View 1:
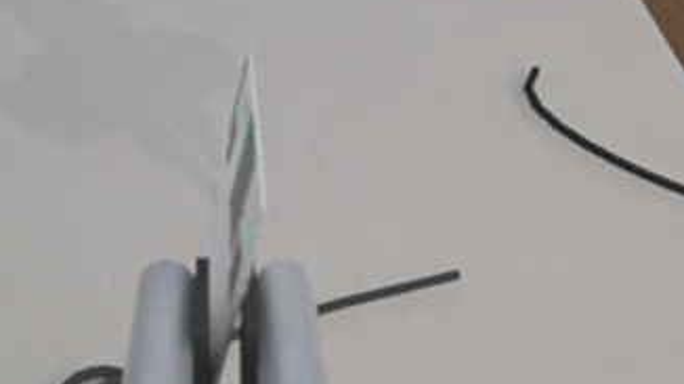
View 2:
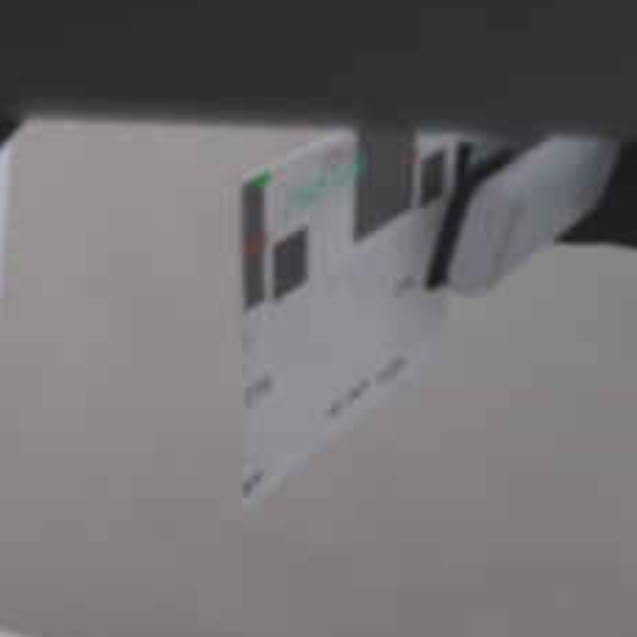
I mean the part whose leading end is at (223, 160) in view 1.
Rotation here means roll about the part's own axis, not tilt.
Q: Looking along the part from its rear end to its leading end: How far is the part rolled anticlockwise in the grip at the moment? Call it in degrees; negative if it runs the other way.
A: -13
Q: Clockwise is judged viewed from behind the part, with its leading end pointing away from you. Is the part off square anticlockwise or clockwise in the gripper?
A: Clockwise
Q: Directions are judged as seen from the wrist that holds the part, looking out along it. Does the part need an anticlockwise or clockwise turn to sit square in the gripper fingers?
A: Anticlockwise
